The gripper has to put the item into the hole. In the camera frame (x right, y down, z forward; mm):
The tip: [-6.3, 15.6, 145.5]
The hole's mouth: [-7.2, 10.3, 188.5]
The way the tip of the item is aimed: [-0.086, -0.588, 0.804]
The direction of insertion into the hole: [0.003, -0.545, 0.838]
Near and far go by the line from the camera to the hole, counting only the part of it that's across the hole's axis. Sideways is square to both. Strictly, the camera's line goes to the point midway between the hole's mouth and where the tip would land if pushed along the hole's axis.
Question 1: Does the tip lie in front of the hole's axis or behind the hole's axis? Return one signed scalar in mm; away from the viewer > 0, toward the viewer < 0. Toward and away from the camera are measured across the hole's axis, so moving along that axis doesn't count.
-19.0
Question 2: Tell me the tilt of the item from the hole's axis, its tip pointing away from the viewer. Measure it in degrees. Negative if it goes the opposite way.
-3
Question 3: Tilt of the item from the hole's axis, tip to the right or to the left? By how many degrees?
Left, 5°
